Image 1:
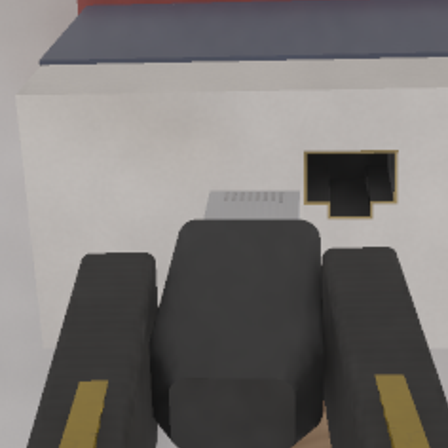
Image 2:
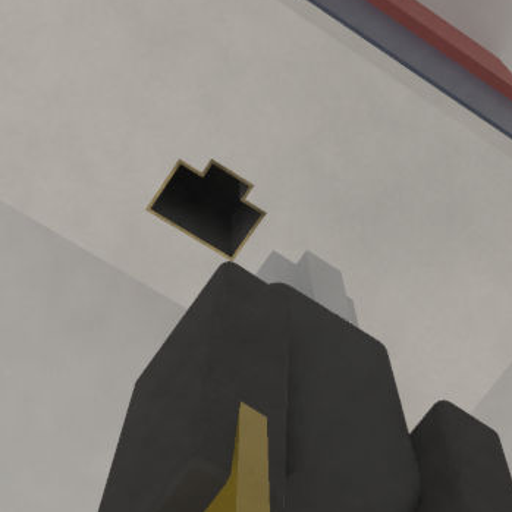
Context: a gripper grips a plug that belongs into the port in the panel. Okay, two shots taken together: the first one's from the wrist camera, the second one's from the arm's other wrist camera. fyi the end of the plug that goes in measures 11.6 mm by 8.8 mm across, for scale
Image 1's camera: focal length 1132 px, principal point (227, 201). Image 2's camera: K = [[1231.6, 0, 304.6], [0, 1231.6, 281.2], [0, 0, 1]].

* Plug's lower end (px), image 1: (255, 213)
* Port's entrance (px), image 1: (350, 177)
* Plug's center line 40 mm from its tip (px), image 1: (237, 368)
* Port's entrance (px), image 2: (206, 211)
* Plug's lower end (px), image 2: (297, 295)
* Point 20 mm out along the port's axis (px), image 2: (203, 272)
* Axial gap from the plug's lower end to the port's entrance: 11.5 mm
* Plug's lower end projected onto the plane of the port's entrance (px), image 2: (292, 259)
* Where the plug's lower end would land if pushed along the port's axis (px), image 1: (258, 182)
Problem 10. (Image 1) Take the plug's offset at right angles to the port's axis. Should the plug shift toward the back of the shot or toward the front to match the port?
Toward the front
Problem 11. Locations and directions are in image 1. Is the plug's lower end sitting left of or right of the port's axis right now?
Left
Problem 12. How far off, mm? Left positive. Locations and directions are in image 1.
12.8 mm
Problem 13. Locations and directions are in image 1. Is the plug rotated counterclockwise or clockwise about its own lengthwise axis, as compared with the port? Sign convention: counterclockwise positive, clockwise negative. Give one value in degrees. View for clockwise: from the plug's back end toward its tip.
-1
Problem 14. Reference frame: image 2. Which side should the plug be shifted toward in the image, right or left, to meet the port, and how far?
Left, 10.7 mm
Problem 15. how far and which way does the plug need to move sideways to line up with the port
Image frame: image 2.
10.7 mm left
